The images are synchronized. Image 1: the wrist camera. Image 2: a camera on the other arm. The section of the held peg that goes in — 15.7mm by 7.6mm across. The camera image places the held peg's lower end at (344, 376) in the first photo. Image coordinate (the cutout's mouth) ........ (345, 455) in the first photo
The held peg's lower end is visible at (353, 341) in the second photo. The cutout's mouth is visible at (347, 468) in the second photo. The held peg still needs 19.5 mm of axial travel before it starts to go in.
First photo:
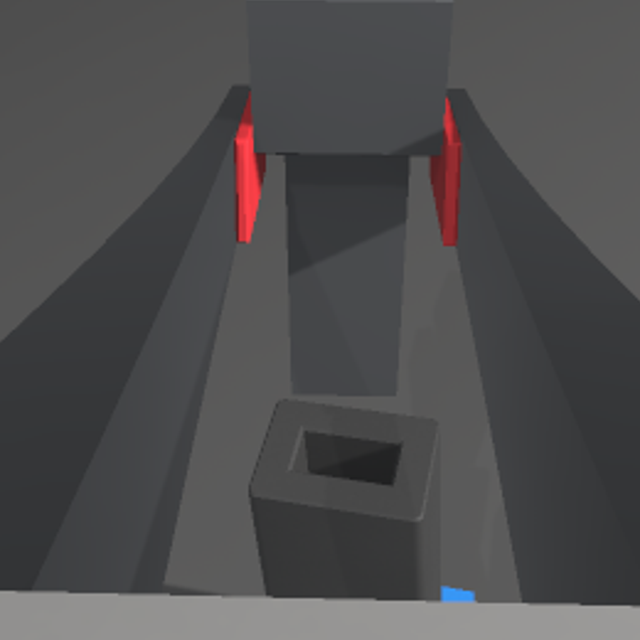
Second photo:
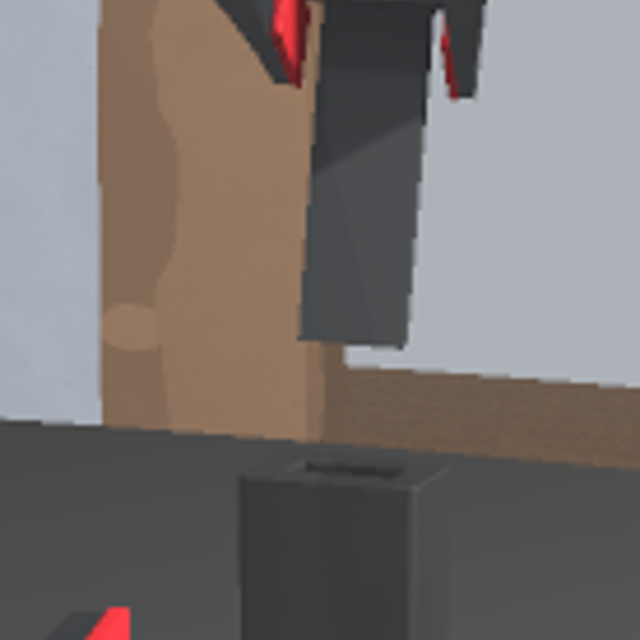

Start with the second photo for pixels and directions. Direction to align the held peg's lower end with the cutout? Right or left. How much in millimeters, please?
0.7 mm left
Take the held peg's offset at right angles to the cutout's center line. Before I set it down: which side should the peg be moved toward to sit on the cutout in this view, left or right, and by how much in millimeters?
Left, 0.7 millimeters
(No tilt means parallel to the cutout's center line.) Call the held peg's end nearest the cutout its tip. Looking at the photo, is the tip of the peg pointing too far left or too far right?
It's pointing too far left.
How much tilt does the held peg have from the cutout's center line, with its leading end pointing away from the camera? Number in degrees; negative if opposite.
1
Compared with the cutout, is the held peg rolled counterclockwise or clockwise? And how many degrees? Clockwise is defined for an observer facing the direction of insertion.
11° counterclockwise
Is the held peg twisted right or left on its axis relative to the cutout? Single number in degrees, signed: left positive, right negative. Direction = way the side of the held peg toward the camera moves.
-11
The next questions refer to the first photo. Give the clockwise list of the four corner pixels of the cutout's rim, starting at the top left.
(303, 428), (399, 442), (390, 483), (291, 468)
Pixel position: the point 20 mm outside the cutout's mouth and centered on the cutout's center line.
(338, 370)
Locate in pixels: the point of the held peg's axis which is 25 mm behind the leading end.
(346, 254)
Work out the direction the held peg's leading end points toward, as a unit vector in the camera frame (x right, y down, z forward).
[0.00, 0.80, 0.60]
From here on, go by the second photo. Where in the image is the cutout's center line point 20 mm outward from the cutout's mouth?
(348, 337)
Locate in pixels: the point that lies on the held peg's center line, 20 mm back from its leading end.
(363, 207)
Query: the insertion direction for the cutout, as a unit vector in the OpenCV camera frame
[-0.02, 0.95, 0.32]
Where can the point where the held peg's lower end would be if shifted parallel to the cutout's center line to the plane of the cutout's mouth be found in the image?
(351, 469)
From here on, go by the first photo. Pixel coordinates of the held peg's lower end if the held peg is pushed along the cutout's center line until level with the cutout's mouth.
(350, 458)
